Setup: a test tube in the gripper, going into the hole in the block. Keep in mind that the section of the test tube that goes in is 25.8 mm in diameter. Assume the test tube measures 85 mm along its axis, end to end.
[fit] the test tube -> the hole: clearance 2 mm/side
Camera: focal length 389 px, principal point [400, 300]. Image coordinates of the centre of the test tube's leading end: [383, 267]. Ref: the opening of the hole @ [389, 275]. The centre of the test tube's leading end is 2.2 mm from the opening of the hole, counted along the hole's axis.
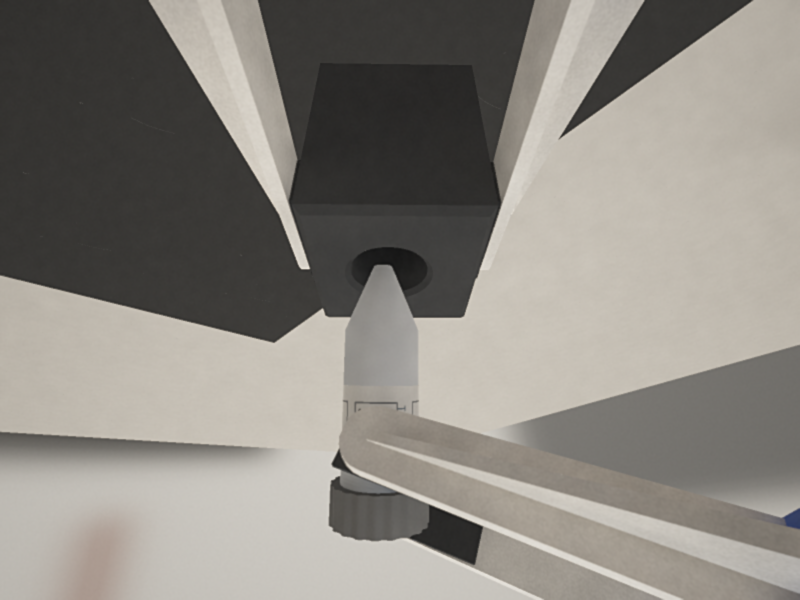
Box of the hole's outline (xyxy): [350, 250, 427, 296]
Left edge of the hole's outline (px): [350, 274]
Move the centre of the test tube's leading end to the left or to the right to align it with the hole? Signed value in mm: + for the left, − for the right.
-2.3
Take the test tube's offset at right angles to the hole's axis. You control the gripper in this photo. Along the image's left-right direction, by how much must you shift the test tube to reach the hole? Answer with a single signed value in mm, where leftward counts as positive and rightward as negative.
-2.3 mm
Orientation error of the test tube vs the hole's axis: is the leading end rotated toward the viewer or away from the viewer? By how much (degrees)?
21.3° toward
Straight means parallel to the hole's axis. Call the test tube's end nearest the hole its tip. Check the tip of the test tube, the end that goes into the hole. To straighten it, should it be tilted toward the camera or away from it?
Away from it
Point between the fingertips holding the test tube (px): [357, 464]
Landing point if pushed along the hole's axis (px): [383, 262]
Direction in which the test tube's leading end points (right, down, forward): [0.01, -0.98, 0.19]
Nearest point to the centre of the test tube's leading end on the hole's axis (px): [388, 279]
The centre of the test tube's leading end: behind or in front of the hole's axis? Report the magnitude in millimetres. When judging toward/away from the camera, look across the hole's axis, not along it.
8.0 mm in front
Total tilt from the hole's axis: 21.3°
